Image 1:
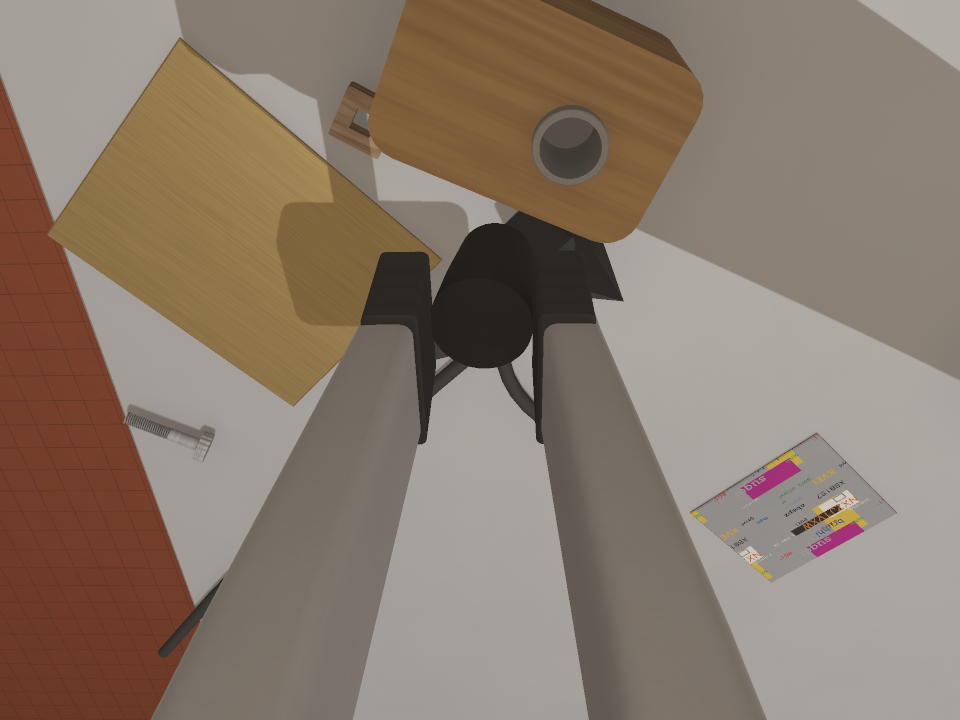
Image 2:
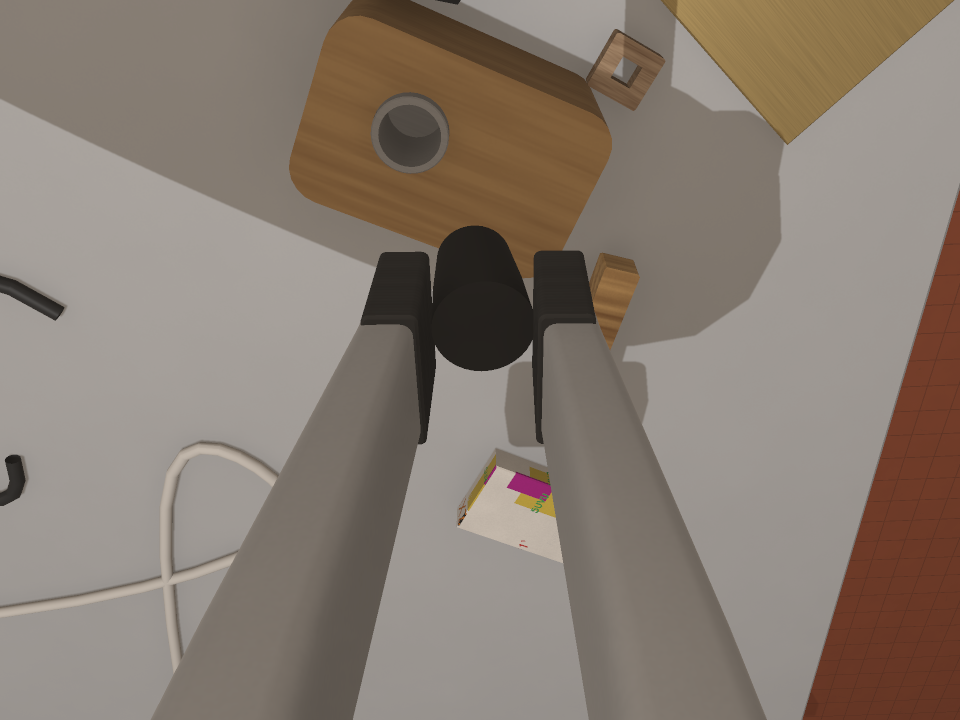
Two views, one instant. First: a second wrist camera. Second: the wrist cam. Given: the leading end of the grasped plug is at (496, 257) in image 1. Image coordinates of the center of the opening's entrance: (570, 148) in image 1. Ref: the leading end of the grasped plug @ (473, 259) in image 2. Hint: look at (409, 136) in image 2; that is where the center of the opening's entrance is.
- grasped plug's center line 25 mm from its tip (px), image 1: (483, 314)
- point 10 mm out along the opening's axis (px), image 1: (571, 159)
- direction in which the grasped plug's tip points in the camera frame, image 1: [0.11, -0.55, 0.83]
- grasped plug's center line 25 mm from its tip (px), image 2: (482, 316)
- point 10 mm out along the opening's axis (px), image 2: (407, 147)
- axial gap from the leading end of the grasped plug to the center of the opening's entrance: 80 mm
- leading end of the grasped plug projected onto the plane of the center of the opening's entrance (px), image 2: (475, 142)
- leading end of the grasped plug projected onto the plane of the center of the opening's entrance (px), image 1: (505, 141)
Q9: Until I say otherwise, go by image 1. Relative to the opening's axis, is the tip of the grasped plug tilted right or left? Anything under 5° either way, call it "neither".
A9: neither
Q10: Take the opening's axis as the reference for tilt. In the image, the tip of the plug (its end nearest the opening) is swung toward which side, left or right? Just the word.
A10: right
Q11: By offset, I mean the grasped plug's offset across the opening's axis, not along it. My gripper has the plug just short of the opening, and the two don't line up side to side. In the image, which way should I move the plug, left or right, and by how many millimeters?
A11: Right, 20 mm
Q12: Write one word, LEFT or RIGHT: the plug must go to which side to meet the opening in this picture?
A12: RIGHT
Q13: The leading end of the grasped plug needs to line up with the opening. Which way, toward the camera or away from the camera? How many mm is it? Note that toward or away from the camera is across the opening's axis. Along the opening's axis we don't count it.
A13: away, 3 mm
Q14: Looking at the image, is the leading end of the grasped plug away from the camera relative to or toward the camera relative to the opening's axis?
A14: toward
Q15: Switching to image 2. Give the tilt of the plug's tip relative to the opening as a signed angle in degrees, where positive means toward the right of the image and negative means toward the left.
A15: -4°
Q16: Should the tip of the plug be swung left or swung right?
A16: It should be swung right.
